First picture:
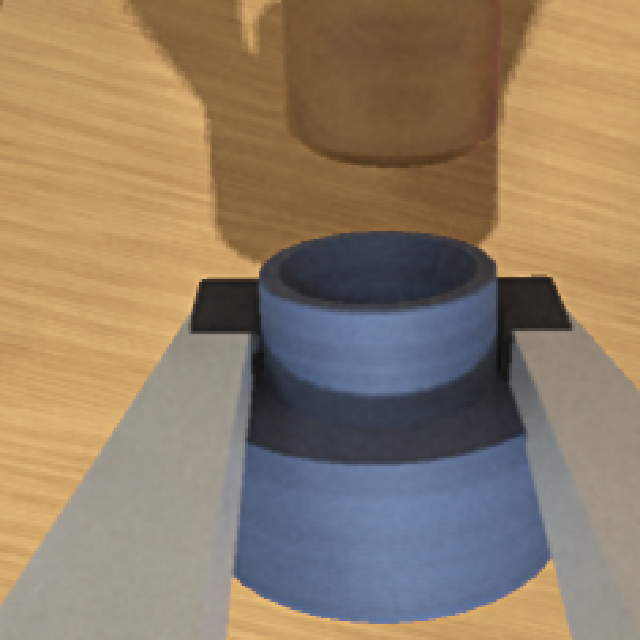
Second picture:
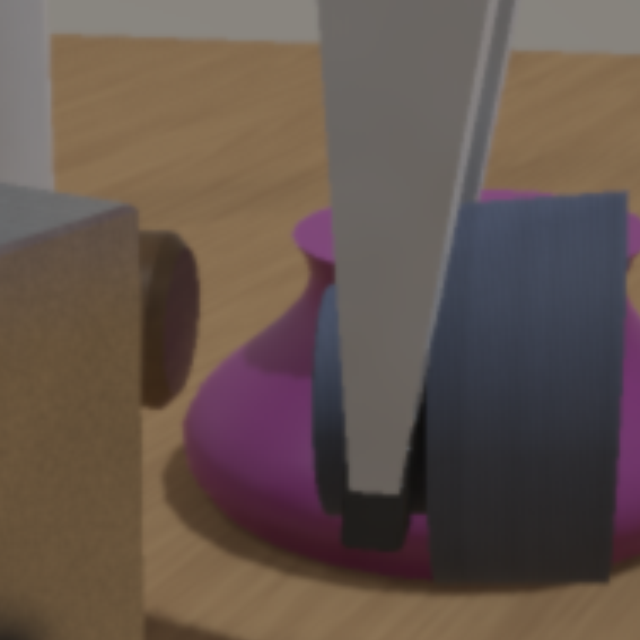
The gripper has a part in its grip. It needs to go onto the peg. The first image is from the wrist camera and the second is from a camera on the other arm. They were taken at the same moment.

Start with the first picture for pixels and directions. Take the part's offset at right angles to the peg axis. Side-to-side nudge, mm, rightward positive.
1.3 mm
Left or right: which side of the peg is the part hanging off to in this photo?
left
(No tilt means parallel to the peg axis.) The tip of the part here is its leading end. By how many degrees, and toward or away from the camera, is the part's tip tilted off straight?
5 degrees, away from the camera.
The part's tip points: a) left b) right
a
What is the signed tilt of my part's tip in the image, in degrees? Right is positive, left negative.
-2°
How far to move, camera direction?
9.3 mm toward the camera.
